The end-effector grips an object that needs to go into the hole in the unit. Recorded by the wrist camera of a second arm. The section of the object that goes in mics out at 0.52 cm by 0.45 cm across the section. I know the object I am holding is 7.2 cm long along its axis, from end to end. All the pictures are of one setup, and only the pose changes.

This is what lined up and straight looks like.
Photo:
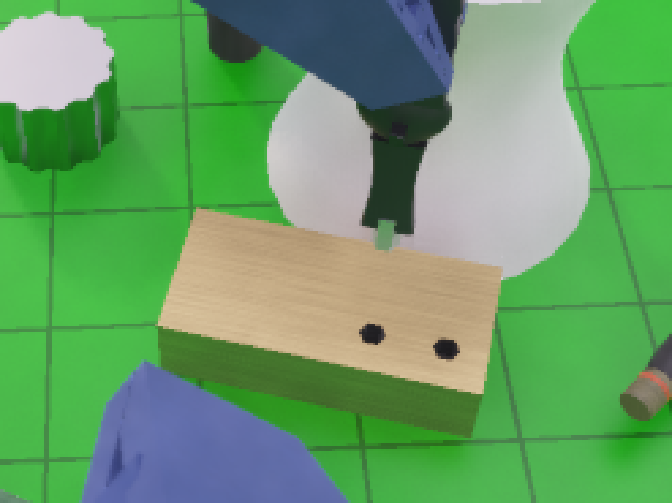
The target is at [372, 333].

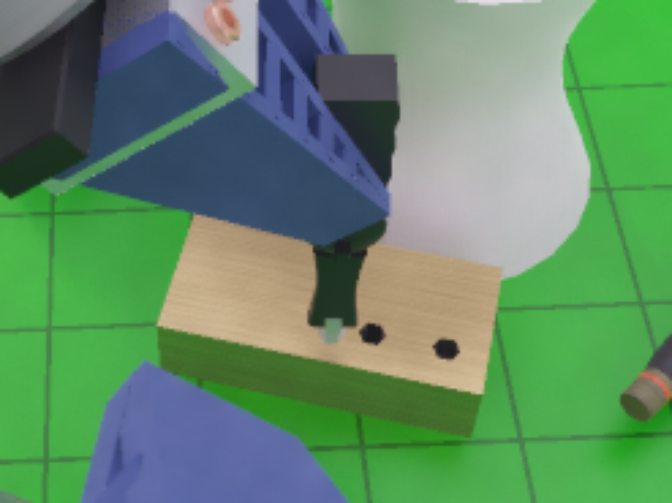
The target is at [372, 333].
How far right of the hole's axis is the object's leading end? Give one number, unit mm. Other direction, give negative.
-7.8
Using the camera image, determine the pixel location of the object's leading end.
[331, 333]

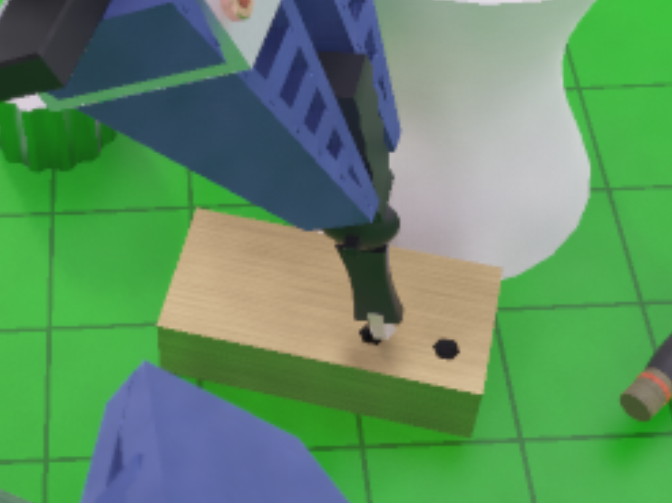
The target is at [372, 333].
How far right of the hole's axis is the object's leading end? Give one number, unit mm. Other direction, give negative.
1.8
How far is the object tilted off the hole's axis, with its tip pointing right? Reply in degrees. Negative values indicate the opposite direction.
12
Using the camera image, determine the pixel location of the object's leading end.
[382, 329]

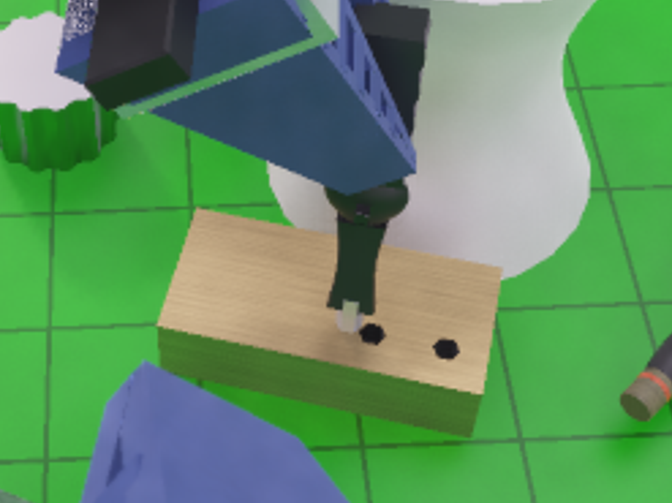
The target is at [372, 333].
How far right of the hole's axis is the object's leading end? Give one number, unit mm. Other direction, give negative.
-4.8
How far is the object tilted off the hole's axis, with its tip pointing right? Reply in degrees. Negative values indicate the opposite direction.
-1
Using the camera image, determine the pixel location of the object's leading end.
[348, 324]

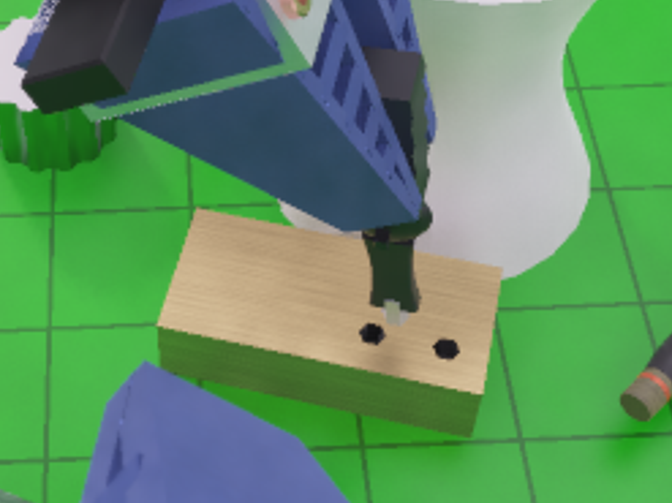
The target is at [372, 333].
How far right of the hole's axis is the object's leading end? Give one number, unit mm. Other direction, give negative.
4.0
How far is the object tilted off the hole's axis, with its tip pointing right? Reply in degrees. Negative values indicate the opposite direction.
7
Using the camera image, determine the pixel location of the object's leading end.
[396, 315]

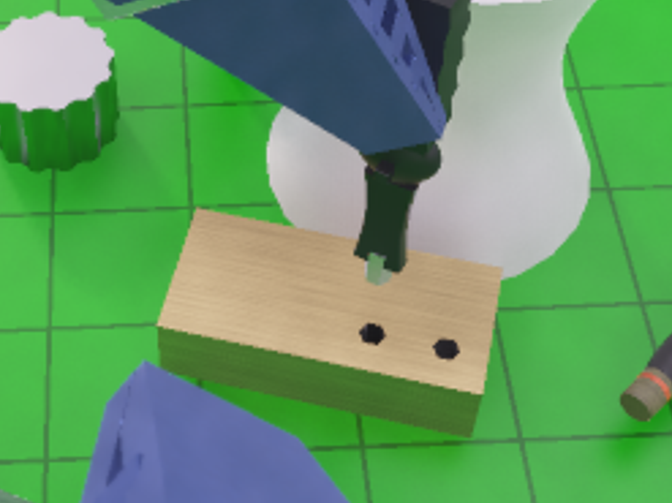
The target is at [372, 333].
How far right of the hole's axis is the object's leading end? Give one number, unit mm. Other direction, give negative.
-0.6
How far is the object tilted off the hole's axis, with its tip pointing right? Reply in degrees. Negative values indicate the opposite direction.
-1
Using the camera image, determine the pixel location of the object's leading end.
[377, 275]

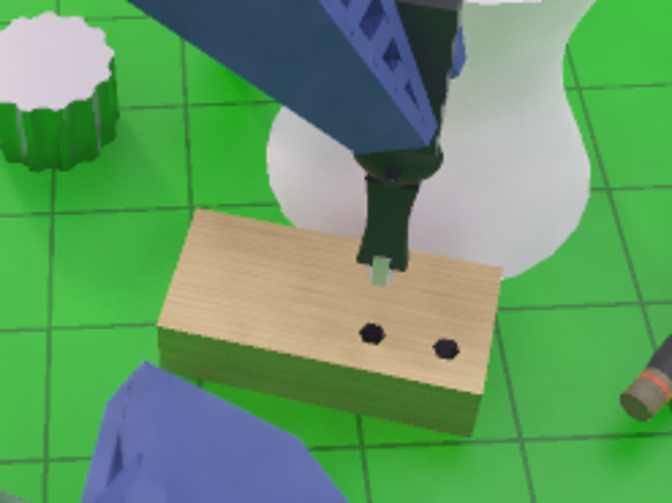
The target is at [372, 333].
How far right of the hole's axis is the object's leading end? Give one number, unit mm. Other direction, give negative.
0.0
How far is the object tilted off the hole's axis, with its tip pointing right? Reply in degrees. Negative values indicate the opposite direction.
0
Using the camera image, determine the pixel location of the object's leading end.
[380, 277]

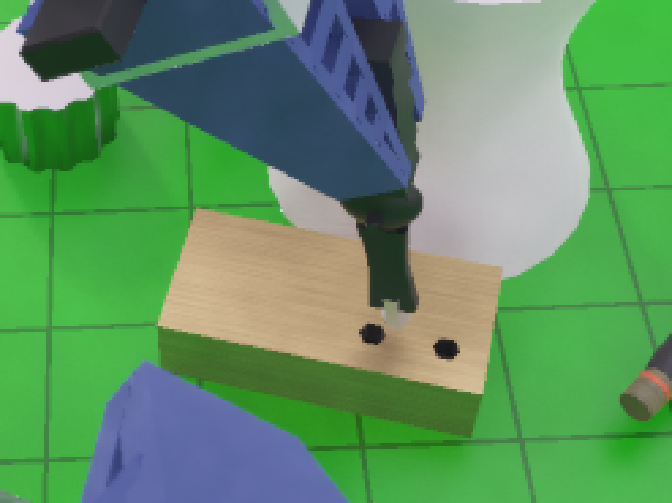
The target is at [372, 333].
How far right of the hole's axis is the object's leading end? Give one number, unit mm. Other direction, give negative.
4.1
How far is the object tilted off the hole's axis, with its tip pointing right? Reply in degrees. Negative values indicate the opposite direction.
10
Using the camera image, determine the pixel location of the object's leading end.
[396, 319]
